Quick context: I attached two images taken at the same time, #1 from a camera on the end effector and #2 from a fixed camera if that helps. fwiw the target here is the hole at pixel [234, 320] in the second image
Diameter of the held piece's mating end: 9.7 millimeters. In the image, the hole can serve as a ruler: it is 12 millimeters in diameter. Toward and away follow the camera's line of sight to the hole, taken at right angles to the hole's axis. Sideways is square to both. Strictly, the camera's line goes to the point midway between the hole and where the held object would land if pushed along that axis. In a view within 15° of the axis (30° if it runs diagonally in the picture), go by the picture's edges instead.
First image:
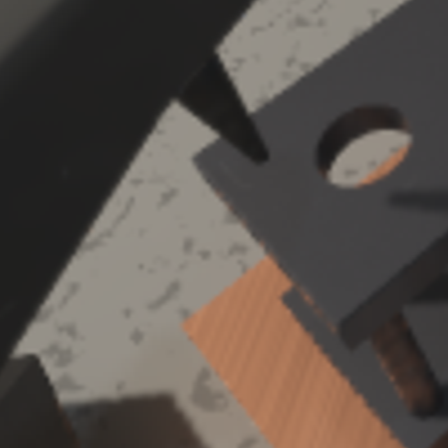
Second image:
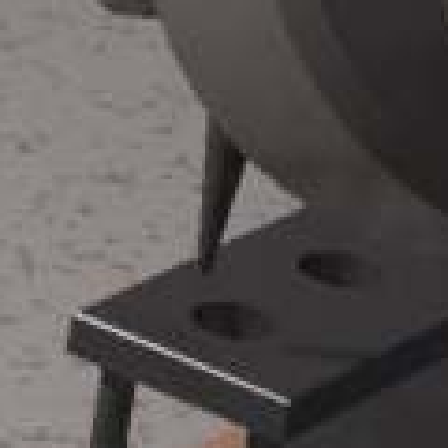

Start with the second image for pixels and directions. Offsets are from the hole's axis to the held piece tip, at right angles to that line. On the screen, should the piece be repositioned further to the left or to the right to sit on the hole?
It should be repositioned further to the right.

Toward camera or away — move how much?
9.6 mm away from the camera.

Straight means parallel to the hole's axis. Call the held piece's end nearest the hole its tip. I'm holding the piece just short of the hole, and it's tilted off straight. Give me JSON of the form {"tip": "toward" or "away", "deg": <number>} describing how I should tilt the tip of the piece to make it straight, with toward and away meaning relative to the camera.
{"tip": "toward", "deg": 7.3}

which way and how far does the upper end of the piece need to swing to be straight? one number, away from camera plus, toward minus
+7.3°
